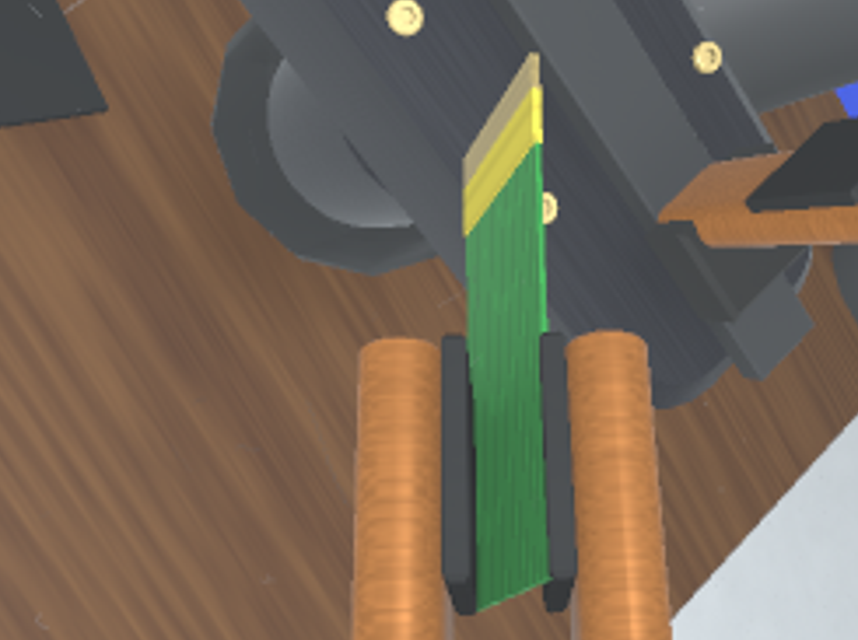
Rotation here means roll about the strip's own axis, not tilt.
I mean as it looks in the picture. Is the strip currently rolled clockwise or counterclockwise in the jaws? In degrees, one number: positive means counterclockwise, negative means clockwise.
-23
